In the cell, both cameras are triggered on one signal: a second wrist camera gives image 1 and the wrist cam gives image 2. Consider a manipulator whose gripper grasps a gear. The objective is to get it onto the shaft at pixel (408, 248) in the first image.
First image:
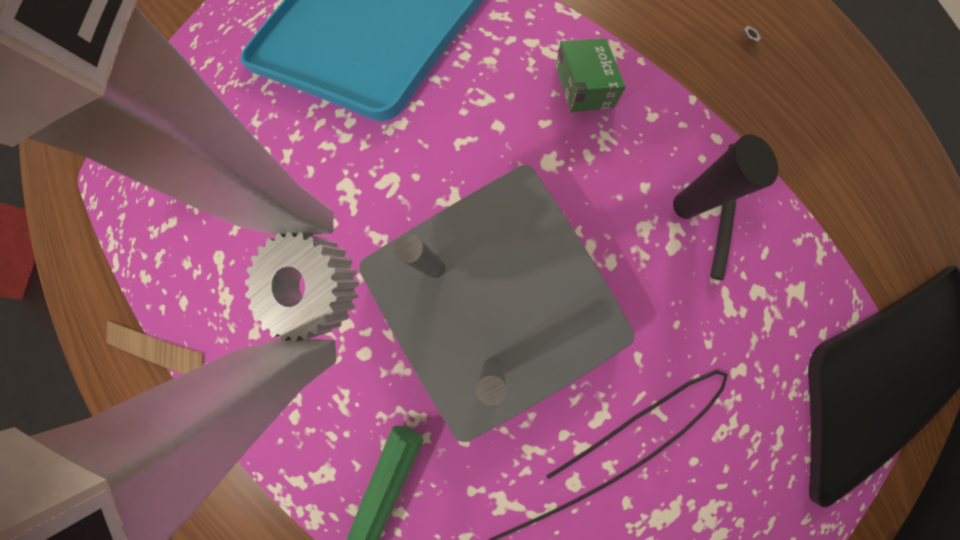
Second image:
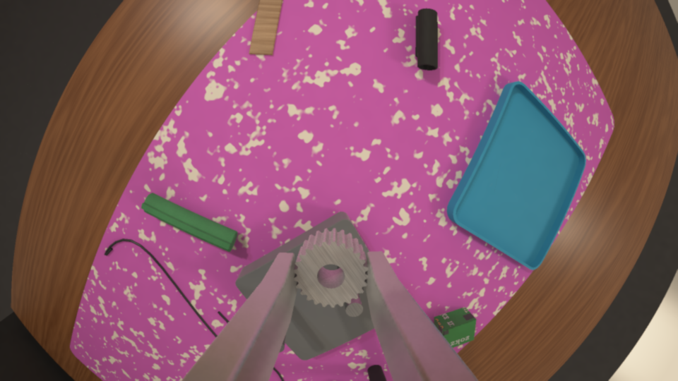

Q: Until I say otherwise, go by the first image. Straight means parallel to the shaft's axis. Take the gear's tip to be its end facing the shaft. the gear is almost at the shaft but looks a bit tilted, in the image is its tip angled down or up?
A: its tip is angled up.
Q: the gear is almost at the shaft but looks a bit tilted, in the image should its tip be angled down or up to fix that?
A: its tip should be angled down.
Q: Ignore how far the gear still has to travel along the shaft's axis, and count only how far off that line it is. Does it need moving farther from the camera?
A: No.
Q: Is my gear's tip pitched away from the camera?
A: Yes.
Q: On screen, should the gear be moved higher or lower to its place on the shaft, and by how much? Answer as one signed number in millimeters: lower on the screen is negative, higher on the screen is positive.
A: +20.7 mm
